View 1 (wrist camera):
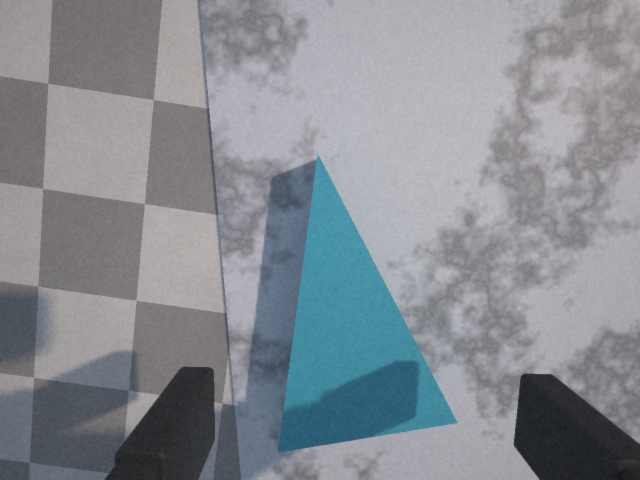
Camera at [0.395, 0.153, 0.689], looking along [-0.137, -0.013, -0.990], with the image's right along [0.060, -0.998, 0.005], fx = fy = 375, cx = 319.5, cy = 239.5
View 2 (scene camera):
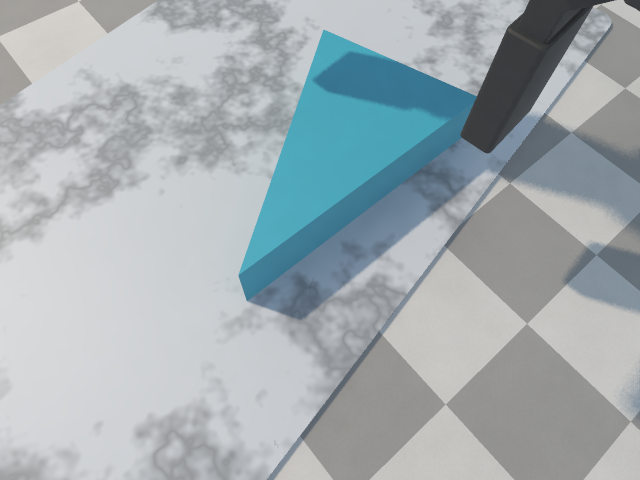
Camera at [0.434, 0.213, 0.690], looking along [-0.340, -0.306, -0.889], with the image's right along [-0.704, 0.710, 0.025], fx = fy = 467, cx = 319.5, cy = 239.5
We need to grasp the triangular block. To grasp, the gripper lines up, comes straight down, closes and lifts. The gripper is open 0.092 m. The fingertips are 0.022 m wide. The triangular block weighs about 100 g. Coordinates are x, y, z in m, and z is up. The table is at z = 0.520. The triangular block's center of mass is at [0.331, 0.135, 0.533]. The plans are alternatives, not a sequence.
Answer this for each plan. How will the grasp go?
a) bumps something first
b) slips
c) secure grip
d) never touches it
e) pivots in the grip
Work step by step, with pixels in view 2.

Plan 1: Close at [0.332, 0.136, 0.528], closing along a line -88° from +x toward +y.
Open fingertips: [275, 94] and [434, 214]
Their height above the table: 0.008 m
Way in: clear.
The fingers overlap it by 0.017 m from their tips.
Width at the pads: 0.058 m
Once gripped, the pads press on it about 20° from head-on.
Weight: about 100 g
Center of mass: [351, 141], 0.002 m horizontally from the middle of where it's gripped
The pads can hold that.
Answer: c

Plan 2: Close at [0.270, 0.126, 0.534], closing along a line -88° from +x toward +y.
Open fingertips: [352, 11] and [508, 108]
Their height above the table: 0.014 m
Way in: clear.
Between the pads: nothing. They close 0.004 m to the side of it.
Answer: d

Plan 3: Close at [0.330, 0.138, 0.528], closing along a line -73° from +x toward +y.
Open fingertips: [266, 111] and [456, 195]
Their height above the table: 0.008 m
Way in: clear.
The fingers overlap it by 0.018 m from their tips.
Width at the pads: 0.058 m
Once gripped, the pads press on it about 20° from head-on.
Weight: about 100 g
Center of mass: [351, 141], 0.001 m horizontally from the middle of where it's gripped
The pads can hold that.
Answer: c

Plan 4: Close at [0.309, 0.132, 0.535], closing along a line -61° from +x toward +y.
Open fingertips: [280, 83] and [484, 129]
Their height above the table: 0.015 m
Way in: clear.
The fingers overlap it by 0.011 m from their tips.
Width at the pads: 0.072 m
Once gripped, the pads press on it head-on.
Weight: about 100 g
Center of mass: [351, 141], 0.025 m horizontally from the middle of where it's gripped
The pads can hold that.
Answer: c

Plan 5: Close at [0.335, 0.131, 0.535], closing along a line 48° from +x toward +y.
Open fingertips: [329, 61] and [347, 235]
Their height above the table: 0.015 m
Way in: a finger hits the triangular block at [319, 41].
Answer: a
